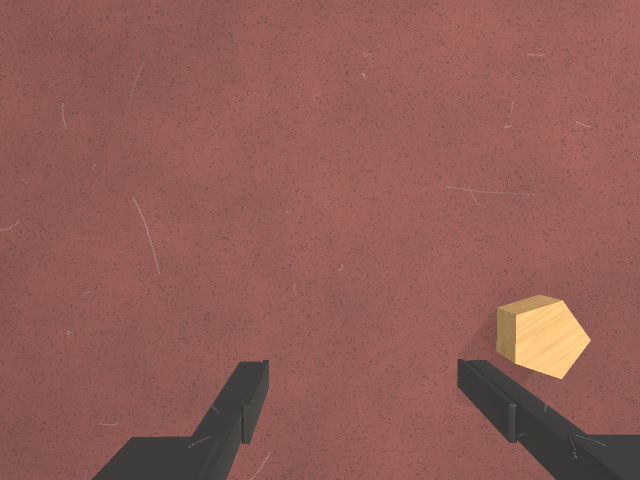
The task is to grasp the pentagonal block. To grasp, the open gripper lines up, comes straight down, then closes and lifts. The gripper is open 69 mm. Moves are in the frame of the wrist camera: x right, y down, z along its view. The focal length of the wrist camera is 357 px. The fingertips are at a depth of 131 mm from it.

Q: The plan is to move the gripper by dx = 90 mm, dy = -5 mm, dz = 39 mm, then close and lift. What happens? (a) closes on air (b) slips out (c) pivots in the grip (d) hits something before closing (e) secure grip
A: e

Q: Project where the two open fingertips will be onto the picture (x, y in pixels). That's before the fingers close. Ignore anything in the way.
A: [469, 333] and [613, 332]
